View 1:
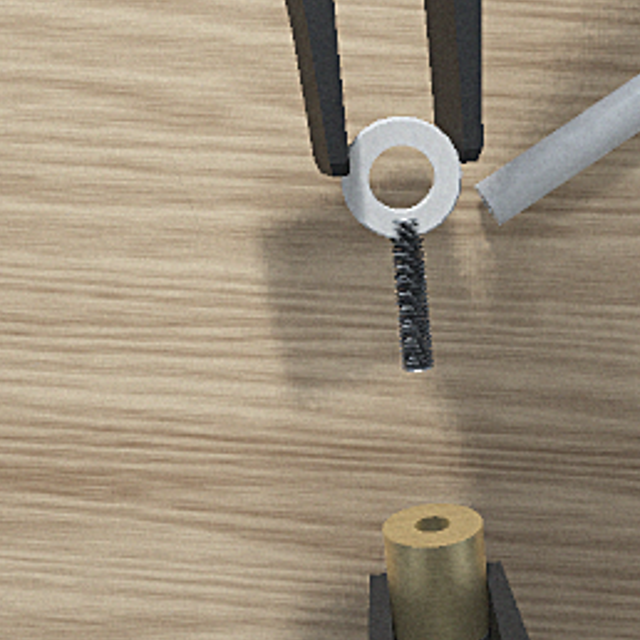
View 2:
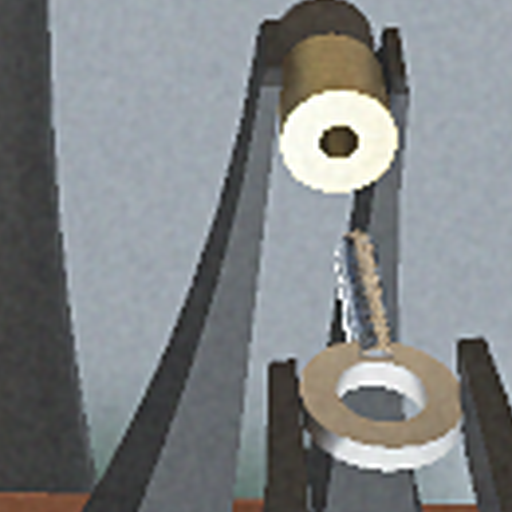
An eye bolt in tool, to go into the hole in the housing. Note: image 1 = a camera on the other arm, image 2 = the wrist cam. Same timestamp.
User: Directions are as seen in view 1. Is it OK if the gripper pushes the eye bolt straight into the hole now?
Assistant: Yes. It's lined up and straight, so push it straight in.

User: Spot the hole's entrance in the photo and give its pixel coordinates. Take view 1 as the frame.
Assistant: (432, 524)

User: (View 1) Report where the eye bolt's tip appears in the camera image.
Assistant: (417, 367)

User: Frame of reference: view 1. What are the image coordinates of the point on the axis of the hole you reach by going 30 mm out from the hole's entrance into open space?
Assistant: (411, 285)

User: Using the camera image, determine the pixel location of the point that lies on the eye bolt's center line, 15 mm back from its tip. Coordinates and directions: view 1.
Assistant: (406, 243)

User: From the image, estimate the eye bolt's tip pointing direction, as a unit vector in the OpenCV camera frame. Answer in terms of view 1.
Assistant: [0.09, 0.97, 0.22]

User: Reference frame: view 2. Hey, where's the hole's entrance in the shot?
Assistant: (339, 142)

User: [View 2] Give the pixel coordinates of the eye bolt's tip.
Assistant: (355, 247)

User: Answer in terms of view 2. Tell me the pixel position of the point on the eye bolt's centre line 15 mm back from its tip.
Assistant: (371, 346)

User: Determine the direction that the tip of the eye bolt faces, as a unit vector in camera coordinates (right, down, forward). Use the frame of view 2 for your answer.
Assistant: [-0.07, -0.39, 0.92]

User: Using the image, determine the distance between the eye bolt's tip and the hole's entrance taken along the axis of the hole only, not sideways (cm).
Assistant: 2.00 cm

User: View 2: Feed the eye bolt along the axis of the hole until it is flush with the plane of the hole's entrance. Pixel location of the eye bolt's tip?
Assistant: (337, 141)

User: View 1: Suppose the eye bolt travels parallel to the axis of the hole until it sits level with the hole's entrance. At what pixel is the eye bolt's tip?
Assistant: (431, 524)
